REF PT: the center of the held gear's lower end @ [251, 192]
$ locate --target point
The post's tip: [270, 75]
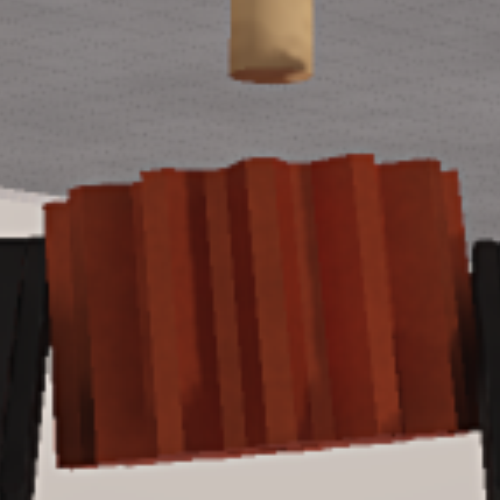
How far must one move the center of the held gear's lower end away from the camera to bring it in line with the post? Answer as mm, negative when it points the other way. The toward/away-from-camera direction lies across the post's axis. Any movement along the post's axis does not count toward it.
-0.4

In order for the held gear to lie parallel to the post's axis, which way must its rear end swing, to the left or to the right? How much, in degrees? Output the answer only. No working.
5° left

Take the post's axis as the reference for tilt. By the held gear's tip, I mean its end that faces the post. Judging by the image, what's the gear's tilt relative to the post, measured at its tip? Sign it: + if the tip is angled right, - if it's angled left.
-5°

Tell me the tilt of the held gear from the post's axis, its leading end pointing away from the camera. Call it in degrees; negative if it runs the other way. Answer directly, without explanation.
0
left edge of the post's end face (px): [229, 75]
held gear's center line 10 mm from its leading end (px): [263, 338]
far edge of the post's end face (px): [270, 83]
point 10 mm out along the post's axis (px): [269, 217]
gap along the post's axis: 8.2 mm
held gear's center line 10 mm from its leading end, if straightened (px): [249, 338]
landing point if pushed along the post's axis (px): [252, 76]
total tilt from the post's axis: 5°
